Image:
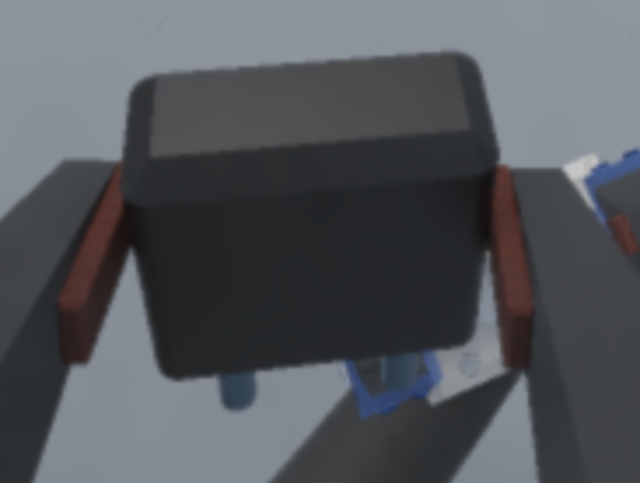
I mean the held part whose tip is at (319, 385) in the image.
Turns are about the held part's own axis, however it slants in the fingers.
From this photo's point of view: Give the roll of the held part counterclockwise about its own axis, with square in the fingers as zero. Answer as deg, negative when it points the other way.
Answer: 7

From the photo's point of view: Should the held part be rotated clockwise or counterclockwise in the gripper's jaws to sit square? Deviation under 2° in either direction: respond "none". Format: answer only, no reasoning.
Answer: clockwise

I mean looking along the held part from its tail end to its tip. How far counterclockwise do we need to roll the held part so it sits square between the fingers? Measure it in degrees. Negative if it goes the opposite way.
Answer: -7

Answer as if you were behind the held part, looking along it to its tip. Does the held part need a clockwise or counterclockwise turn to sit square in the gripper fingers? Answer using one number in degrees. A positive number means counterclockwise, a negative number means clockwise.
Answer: -7
